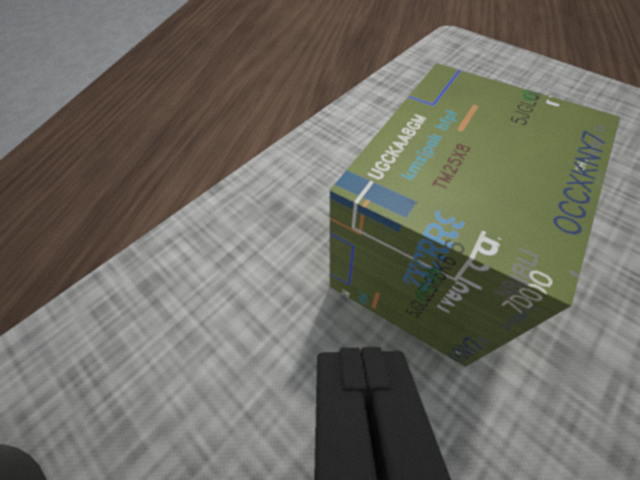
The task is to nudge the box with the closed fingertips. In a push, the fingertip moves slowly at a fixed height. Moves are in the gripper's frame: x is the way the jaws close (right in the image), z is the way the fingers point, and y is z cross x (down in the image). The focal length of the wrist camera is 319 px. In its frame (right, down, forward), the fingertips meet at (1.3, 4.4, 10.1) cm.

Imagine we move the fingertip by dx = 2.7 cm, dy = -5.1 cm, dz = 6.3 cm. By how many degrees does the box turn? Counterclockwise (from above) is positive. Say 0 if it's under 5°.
-19
